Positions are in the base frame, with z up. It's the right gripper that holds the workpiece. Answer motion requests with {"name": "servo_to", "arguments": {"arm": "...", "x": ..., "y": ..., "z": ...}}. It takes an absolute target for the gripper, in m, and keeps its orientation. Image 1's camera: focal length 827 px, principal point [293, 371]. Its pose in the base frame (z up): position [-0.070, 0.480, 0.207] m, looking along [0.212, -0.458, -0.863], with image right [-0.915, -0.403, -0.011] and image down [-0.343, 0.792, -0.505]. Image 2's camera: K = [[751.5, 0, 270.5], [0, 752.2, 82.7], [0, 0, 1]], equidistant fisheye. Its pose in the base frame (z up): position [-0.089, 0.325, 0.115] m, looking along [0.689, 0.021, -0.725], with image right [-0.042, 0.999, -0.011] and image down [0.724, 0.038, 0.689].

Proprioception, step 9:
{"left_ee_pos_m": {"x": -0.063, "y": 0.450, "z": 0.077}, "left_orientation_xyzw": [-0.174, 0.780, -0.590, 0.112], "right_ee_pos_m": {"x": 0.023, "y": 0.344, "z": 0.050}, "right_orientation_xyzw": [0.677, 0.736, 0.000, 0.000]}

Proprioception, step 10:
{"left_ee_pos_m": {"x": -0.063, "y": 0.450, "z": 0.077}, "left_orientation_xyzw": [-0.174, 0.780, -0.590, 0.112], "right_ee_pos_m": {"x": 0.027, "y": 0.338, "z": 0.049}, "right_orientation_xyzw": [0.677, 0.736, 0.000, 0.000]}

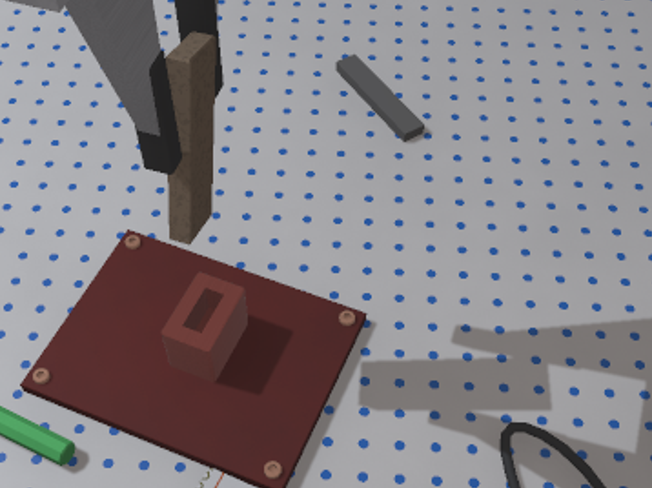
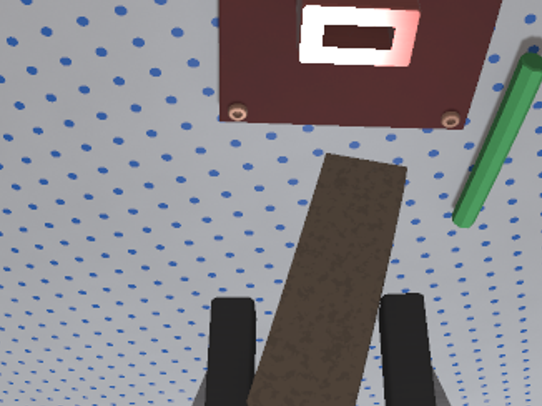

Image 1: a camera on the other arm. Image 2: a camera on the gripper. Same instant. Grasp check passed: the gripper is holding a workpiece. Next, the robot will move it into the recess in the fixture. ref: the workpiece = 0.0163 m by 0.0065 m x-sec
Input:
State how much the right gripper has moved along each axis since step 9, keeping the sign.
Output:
{"x": 0.004, "y": -0.006, "z": -0.001}
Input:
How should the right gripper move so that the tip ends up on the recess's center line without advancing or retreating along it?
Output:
{"name": "servo_to", "arguments": {"arm": "right", "x": 0.027, "y": 0.339, "z": 0.049}}
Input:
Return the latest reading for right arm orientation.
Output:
[0.677, 0.736, 0.000, 0.000]
